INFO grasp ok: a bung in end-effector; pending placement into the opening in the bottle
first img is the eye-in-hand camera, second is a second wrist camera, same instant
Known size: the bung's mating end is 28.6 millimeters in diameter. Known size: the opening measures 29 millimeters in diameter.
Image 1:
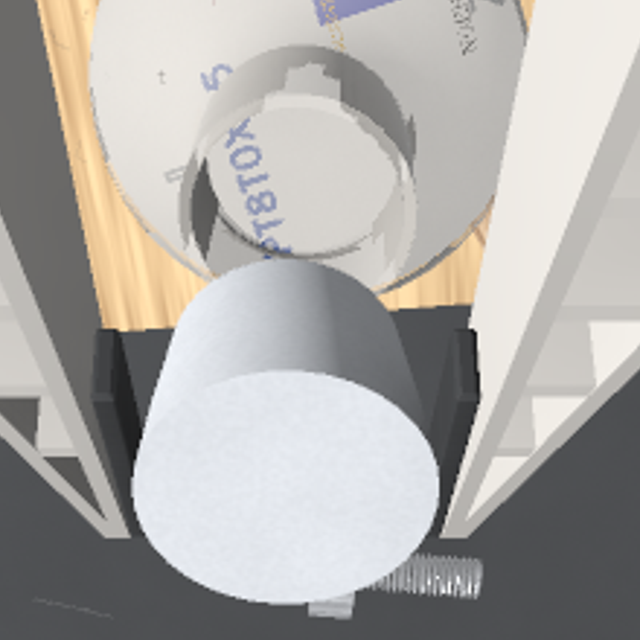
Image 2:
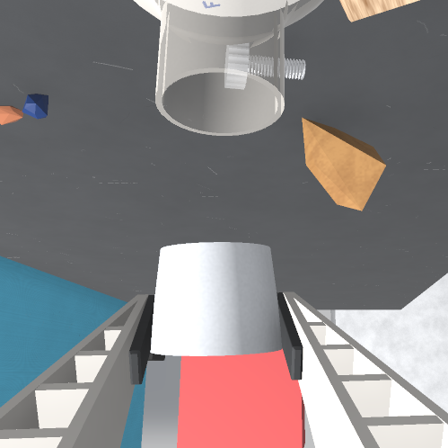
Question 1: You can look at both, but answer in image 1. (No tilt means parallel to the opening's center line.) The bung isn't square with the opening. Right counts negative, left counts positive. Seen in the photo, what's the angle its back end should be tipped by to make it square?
3°
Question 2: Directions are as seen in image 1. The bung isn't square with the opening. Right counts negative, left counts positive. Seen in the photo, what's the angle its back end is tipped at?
-3°
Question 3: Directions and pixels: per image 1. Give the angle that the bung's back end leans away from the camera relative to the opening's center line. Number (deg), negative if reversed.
7
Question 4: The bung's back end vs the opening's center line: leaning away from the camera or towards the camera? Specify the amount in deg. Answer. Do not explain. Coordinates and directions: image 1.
Away, 7°
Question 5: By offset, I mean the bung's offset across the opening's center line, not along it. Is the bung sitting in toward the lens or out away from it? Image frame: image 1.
out
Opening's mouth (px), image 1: [297, 217]
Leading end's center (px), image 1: [285, 362]
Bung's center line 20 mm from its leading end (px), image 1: [285, 476]
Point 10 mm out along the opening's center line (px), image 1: [294, 245]
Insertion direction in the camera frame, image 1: [0.04, -0.60, 0.80]
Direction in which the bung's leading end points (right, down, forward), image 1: [0.00, -0.70, 0.72]
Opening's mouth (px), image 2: [220, 106]
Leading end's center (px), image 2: [215, 249]
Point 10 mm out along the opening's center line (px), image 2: [219, 142]
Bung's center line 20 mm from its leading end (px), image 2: [216, 335]
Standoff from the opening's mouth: 36.3 mm
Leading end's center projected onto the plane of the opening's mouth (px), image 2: [220, 112]
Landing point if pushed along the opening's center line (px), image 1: [297, 237]
